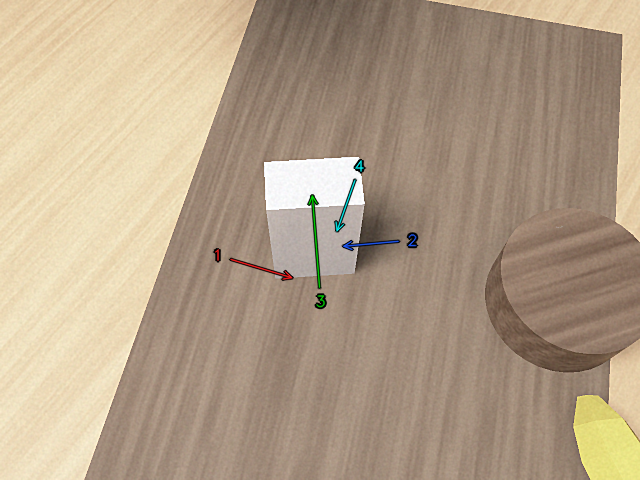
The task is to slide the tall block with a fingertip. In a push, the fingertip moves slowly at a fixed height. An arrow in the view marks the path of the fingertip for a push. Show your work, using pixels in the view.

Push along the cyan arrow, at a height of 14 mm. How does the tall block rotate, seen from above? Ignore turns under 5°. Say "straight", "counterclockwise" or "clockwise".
Center of mass: [313, 223]
Path: [355, 180] to [337, 230]
Looking along the push, its line passes 8 mm left of the center of mass.
Pushing on the left turns it clockwise.
Answer: clockwise
